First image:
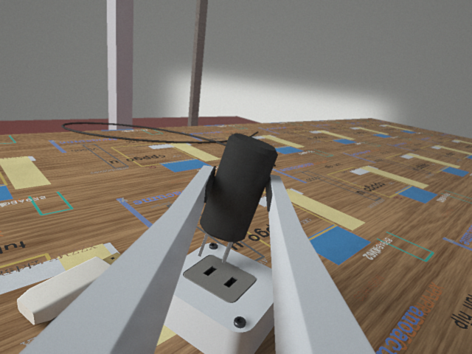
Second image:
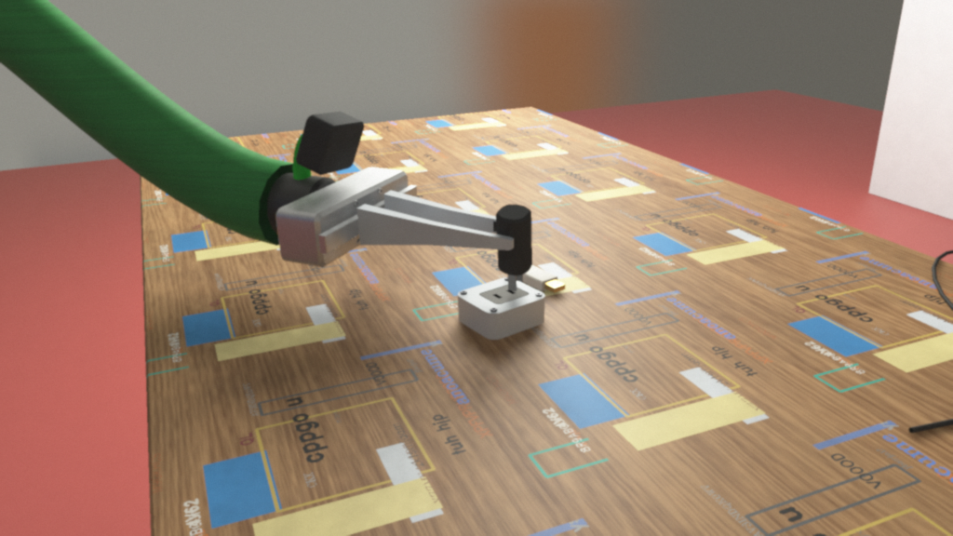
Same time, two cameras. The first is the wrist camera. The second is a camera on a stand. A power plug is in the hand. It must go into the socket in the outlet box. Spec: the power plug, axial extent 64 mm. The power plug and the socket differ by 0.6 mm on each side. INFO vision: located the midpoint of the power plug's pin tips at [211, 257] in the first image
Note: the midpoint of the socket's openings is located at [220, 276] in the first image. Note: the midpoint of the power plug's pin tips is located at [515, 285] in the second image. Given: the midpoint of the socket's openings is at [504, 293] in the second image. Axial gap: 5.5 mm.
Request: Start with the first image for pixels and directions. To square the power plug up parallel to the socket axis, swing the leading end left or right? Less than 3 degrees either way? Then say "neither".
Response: Right
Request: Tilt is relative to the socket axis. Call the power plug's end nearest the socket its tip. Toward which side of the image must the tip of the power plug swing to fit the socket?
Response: Right
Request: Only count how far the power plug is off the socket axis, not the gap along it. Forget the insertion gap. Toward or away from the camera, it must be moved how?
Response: Toward the camera
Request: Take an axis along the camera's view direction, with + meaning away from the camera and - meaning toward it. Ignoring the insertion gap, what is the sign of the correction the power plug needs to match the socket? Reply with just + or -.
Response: -
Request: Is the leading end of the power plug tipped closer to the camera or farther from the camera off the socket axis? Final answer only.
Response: Closer
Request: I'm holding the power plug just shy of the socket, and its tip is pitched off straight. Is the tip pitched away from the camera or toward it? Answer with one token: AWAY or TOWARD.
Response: TOWARD
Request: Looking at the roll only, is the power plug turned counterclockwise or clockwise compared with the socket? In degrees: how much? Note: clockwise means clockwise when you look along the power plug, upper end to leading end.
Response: 29 degrees counterclockwise
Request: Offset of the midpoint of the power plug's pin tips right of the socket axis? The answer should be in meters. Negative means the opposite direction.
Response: -0.005
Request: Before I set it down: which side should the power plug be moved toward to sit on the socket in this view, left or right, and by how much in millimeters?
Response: Right, 5 millimeters
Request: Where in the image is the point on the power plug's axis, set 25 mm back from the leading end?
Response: [227, 215]
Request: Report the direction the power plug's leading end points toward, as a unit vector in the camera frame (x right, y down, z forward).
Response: [-0.33, 0.90, 0.28]
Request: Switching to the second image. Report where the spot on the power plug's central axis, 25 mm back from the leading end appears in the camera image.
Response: [514, 257]
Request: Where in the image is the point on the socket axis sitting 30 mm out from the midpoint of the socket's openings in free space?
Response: [503, 256]
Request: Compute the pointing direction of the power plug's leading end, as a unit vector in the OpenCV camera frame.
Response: [0.05, 0.82, 0.57]
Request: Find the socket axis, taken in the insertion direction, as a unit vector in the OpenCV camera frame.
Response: [0.02, 0.92, 0.39]
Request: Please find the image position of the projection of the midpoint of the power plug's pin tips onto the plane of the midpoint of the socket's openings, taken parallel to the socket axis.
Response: [515, 292]
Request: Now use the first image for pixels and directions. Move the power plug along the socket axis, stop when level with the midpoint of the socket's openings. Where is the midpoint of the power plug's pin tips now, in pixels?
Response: [210, 266]
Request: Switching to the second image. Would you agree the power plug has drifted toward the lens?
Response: No
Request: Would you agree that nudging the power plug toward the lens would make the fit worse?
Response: No
